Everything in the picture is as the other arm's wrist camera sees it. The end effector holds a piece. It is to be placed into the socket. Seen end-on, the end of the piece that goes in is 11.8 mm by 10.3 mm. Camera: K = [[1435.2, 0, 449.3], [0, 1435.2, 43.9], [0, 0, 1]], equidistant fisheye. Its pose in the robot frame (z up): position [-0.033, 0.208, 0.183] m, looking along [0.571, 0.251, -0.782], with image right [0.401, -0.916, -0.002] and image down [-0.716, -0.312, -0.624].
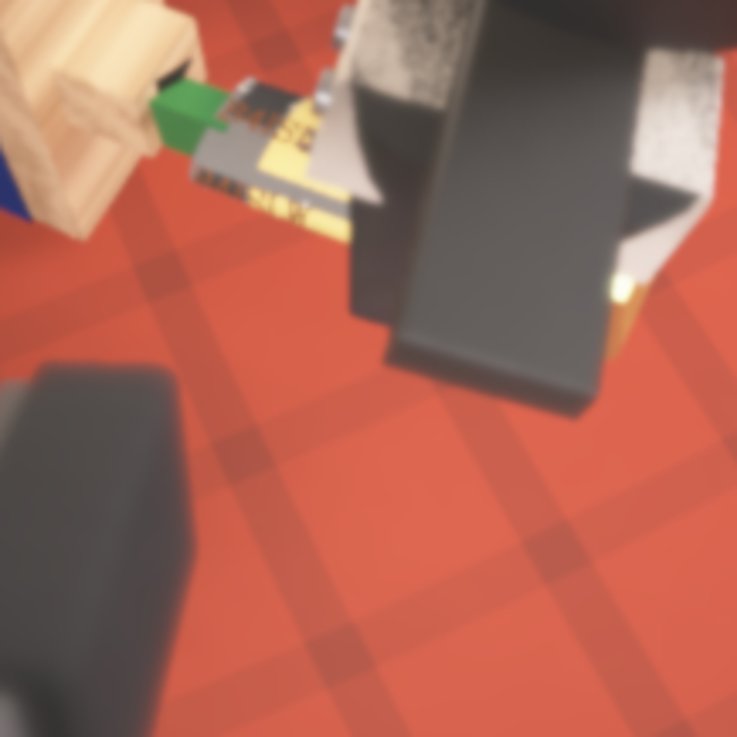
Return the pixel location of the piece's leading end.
(165, 107)
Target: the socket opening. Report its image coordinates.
(171, 88)
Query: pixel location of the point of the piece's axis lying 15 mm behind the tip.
(245, 137)
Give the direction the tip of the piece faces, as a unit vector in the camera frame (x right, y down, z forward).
[-0.91, -0.29, 0.31]
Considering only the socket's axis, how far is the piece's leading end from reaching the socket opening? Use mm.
1.8 mm
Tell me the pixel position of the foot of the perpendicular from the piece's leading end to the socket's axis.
(181, 91)
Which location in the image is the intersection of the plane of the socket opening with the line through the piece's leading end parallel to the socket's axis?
(155, 103)
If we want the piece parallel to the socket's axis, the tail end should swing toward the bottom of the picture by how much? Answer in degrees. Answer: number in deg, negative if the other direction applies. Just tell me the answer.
1
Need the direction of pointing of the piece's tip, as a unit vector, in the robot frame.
[0.02, 1.00, -0.06]
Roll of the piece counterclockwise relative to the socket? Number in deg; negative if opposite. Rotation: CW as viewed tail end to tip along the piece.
-1
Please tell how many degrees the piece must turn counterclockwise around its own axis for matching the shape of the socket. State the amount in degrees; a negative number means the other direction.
1
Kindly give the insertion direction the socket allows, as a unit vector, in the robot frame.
[0.00, 1.00, 0.00]
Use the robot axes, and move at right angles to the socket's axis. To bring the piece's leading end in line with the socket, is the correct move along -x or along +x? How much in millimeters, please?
4.6 mm +x
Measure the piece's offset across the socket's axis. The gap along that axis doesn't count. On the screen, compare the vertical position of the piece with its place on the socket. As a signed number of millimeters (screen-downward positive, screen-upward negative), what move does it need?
-3.3 mm
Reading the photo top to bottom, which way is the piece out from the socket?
Toward the bottom
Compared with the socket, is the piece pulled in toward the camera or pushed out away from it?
Pulled in
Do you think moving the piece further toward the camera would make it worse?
Yes
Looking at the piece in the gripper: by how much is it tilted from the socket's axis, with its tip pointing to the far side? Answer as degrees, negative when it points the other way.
3
